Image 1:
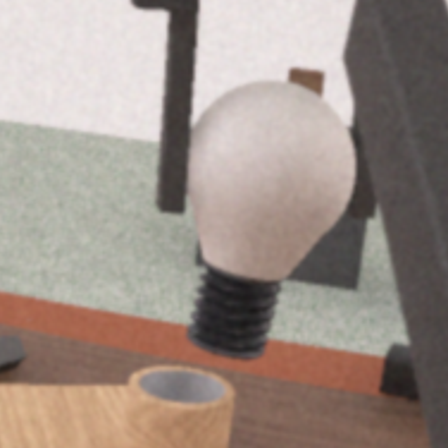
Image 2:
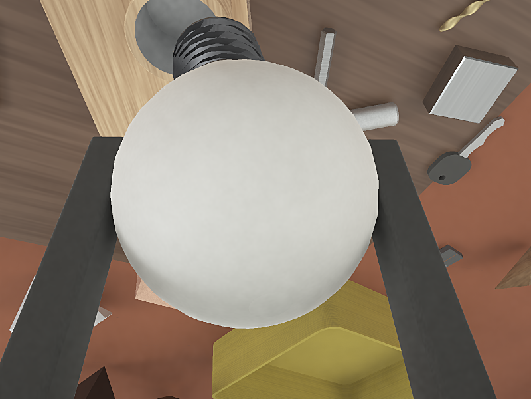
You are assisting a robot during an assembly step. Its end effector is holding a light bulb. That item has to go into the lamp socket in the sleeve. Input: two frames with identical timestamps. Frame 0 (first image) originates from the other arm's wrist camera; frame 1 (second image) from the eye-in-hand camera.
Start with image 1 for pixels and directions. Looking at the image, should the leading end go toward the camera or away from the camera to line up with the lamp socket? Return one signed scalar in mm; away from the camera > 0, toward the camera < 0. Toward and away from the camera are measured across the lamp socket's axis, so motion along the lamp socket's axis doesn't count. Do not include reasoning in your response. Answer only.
-2.9
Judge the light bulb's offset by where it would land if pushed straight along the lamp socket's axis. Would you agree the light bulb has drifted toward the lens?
No
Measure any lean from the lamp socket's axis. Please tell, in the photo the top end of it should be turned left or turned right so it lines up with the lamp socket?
left
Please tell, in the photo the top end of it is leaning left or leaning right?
right
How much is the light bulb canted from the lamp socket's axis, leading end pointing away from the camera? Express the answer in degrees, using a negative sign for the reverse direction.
-2
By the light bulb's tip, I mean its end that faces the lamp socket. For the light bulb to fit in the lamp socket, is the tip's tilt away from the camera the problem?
No
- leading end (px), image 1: (224, 345)
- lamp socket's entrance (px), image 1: (181, 386)
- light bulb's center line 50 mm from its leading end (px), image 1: (263, 189)
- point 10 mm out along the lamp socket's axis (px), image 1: (185, 356)
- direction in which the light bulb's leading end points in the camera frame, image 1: [-0.21, 0.97, 0.13]
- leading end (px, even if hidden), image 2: (216, 58)
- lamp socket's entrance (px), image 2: (179, 37)
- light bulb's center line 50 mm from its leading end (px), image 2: (241, 171)
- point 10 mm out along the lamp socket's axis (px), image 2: (176, 52)
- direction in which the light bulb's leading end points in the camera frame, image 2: [-0.18, -0.70, 0.69]
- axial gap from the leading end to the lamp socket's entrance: 14.1 mm
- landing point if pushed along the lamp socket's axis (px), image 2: (217, 36)
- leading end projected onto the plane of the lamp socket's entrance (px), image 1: (219, 387)
